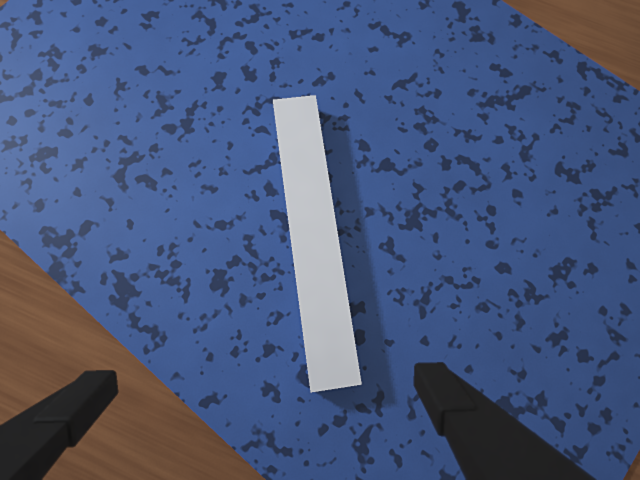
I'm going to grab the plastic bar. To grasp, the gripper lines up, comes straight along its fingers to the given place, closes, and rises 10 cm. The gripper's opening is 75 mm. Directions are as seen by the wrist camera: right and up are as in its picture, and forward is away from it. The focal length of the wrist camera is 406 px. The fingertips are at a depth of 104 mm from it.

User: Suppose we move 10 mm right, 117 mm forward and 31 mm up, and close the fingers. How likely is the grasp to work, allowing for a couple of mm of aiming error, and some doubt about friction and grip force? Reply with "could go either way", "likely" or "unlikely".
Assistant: could go either way
